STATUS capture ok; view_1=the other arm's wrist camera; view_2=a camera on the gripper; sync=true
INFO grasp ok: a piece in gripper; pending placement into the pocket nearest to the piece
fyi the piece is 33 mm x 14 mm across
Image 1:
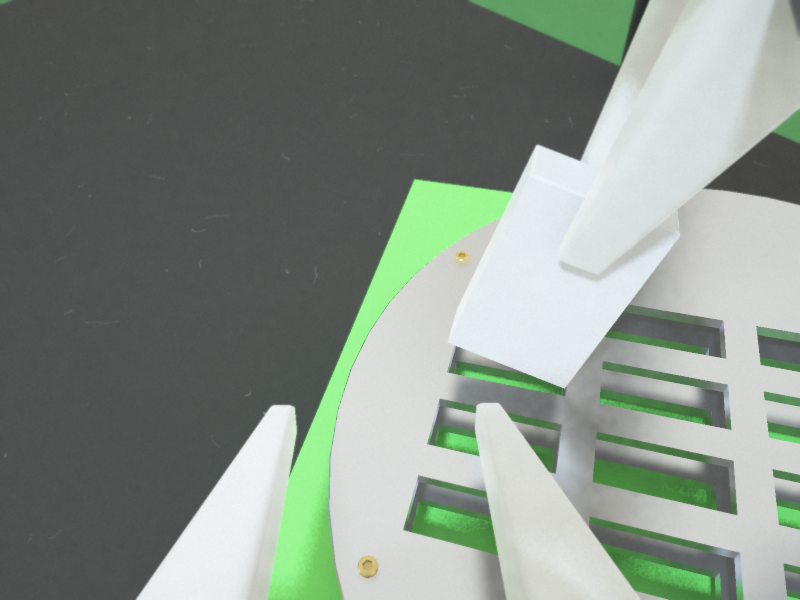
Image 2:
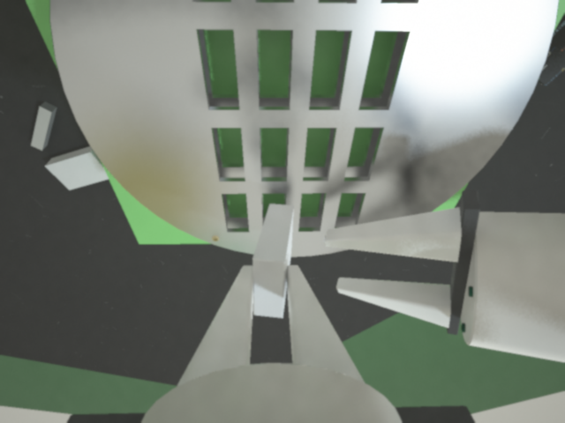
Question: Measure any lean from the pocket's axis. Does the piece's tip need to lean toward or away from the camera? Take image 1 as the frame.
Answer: It needs to lean away from the camera.
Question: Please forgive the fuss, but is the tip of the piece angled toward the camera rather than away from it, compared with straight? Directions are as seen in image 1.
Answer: Yes
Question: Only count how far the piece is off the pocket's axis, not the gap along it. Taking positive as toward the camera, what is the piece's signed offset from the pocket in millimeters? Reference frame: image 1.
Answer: +4 mm
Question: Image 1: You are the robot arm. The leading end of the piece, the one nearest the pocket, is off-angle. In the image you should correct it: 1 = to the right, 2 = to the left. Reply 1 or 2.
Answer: 1
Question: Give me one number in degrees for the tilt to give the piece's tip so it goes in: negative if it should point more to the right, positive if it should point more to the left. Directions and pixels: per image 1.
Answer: -17°
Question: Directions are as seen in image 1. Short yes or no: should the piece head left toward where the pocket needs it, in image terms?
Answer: No
